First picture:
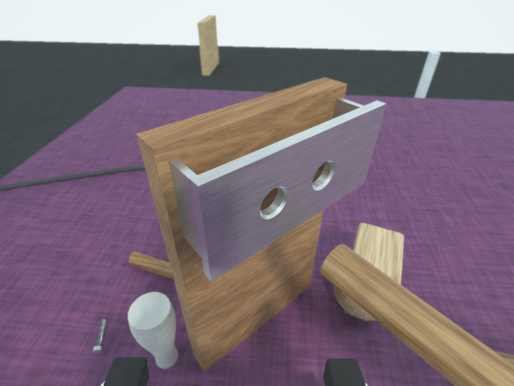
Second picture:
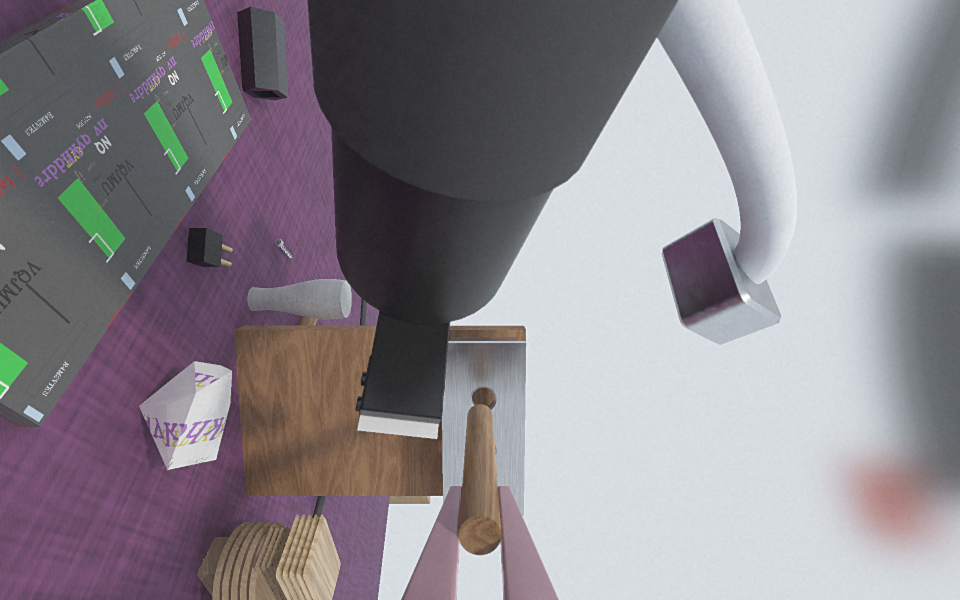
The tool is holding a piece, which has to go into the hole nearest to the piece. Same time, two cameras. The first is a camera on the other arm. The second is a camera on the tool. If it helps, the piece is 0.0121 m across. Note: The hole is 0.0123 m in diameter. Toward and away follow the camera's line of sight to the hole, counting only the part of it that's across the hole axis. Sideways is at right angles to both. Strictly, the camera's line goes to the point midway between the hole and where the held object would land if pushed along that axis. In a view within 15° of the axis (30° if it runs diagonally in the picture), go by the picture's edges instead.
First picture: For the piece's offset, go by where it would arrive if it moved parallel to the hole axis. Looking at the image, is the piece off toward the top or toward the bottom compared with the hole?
It's off toward the bottom of the image.
